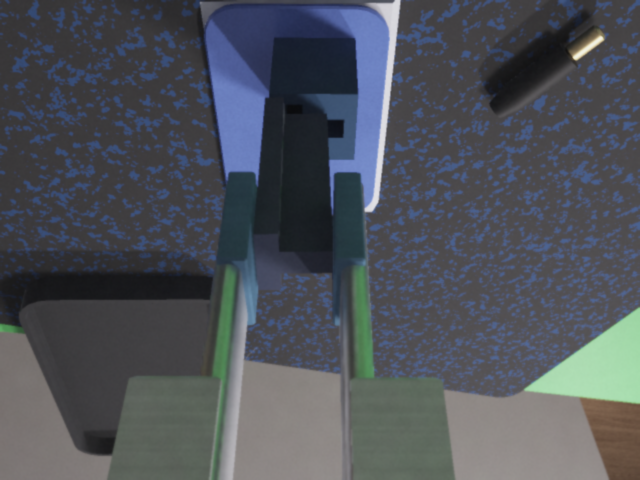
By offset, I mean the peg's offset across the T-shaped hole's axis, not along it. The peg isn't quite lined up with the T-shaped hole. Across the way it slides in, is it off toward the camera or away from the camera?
toward

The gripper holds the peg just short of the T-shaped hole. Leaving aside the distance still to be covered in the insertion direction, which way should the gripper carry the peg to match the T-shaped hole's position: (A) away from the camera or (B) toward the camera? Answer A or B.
A

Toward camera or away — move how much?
2.4 mm away from the camera.

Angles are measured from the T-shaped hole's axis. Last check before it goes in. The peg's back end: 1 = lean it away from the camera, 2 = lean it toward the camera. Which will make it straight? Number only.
1

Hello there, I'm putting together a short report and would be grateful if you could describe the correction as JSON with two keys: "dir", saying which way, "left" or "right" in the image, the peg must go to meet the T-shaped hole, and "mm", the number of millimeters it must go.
{"dir": "right", "mm": 4.7}

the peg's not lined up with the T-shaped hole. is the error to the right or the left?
to the left

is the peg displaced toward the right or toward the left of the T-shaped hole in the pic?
toward the left
